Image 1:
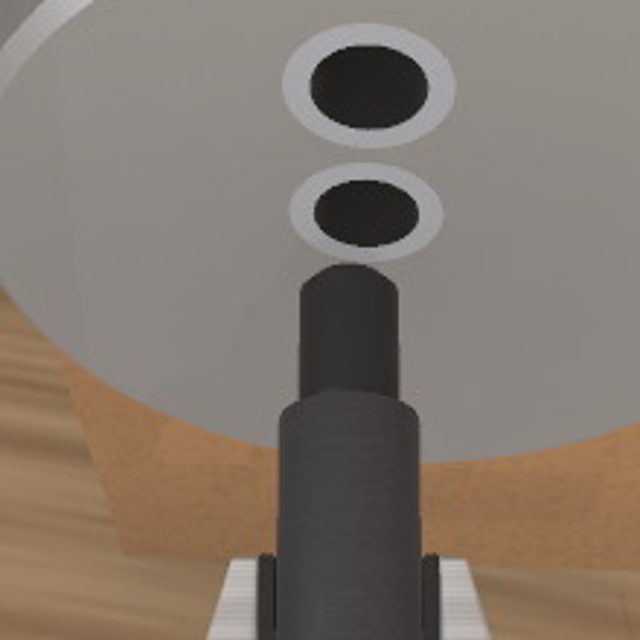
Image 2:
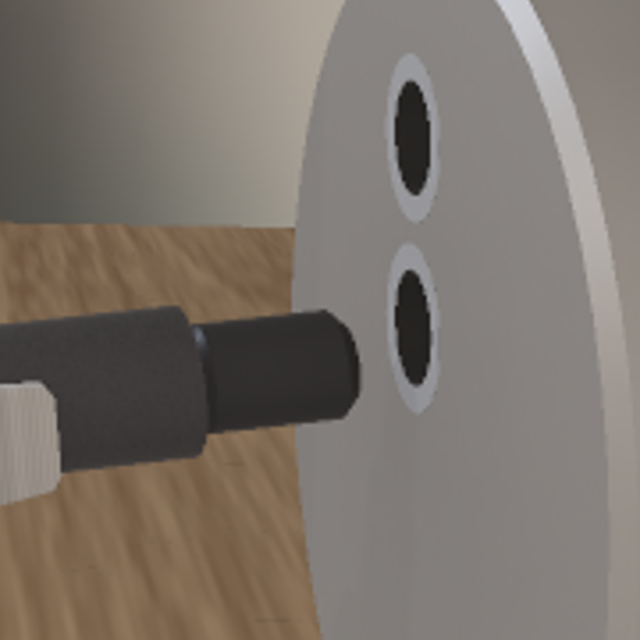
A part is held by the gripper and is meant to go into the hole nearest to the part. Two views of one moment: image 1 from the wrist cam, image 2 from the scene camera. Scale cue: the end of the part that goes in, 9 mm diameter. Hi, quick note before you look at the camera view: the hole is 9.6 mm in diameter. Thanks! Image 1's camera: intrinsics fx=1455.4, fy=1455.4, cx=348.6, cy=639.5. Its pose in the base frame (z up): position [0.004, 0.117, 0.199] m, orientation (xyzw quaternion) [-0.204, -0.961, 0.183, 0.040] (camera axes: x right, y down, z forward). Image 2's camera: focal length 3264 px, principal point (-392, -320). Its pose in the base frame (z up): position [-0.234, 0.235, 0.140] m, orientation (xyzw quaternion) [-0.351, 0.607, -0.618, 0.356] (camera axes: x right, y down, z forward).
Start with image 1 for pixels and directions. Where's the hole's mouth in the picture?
(366, 214)

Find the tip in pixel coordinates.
(349, 281)

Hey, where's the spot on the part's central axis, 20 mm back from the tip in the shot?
(349, 485)

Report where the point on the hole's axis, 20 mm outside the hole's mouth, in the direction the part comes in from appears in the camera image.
(359, 407)

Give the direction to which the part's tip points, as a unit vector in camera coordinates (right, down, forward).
[0.00, -0.96, 0.28]

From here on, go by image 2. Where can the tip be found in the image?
(348, 362)

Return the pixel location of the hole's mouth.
(413, 327)

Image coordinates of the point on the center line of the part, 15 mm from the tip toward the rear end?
(173, 382)

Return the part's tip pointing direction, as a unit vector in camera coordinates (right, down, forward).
[0.99, -0.09, 0.11]

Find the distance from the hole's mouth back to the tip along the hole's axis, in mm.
5.1

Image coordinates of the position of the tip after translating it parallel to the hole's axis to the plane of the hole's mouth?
(407, 361)

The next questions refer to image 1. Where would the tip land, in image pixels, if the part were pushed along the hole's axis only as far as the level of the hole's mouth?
(350, 235)

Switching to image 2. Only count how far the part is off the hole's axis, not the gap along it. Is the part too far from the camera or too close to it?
Too far from the camera, by 1.9 mm.

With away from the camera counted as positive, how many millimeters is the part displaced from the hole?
1.9 mm

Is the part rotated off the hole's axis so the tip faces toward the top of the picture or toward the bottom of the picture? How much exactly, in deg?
5° up

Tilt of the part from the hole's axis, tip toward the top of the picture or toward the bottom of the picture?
up

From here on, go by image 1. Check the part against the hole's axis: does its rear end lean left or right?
right

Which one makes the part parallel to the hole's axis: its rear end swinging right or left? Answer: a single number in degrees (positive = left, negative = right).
2
